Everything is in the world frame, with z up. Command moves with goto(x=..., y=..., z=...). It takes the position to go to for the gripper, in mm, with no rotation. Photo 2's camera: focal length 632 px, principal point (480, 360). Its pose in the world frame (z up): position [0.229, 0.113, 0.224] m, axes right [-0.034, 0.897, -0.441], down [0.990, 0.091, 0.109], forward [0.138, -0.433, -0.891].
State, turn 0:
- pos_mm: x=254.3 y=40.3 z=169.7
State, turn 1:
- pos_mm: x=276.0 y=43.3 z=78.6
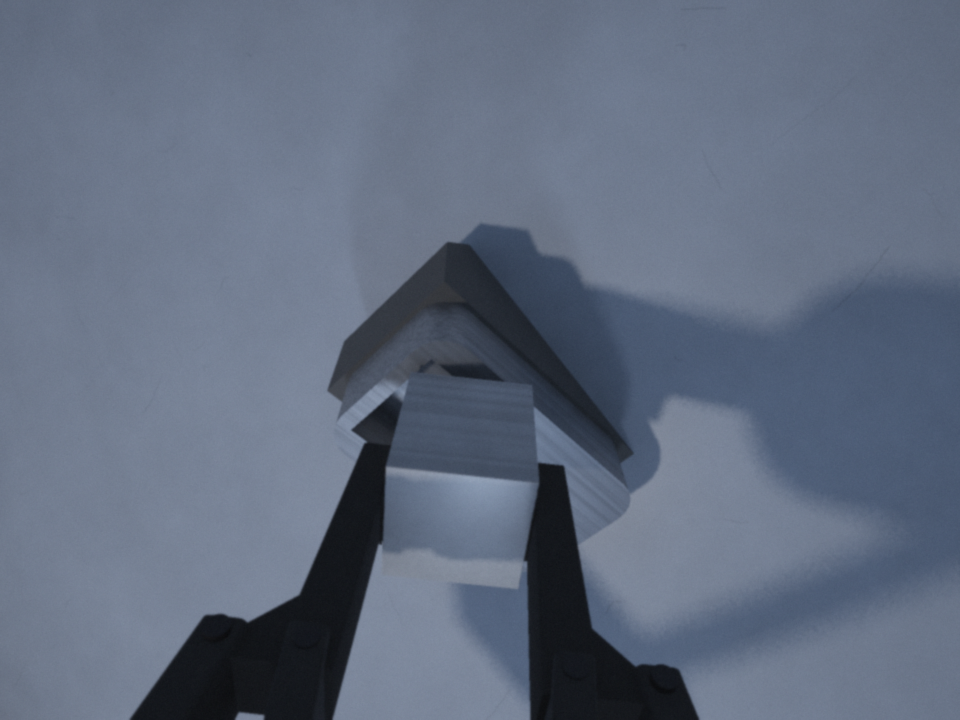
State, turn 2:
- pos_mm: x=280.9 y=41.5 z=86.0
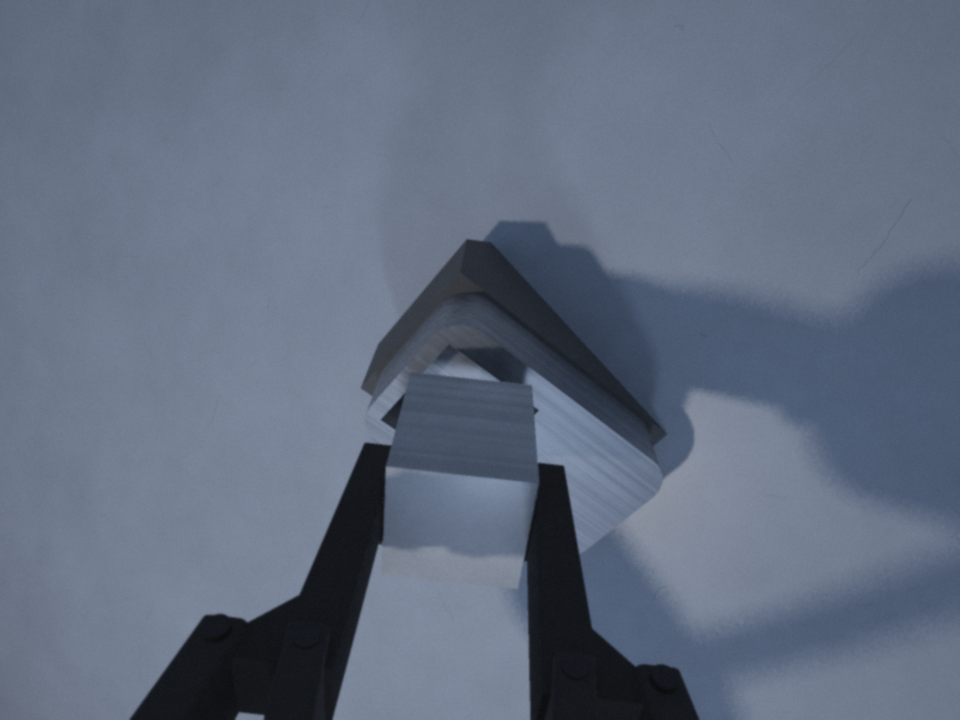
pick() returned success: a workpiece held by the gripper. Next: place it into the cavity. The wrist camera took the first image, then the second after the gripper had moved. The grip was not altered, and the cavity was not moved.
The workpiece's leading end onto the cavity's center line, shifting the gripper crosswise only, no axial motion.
goto(x=284.5, y=38.4, z=85.9)

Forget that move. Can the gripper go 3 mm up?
goto(x=280.9, y=41.5, z=89.0)
